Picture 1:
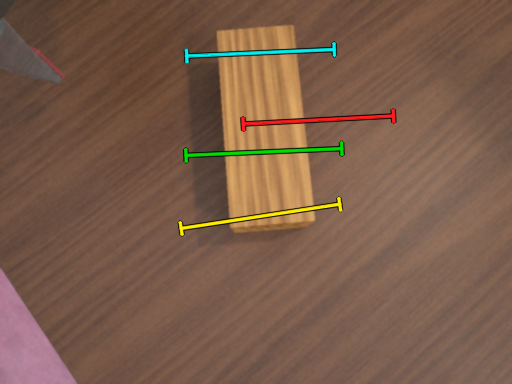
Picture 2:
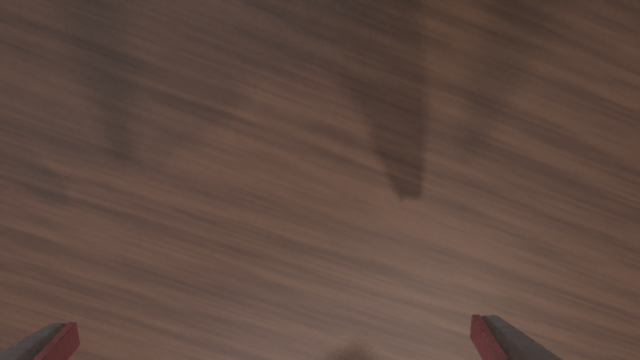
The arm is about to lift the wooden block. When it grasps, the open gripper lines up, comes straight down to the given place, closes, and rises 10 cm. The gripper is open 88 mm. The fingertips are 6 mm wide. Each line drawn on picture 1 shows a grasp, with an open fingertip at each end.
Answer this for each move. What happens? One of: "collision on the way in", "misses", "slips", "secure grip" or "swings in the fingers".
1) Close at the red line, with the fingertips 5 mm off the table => collision on the way in
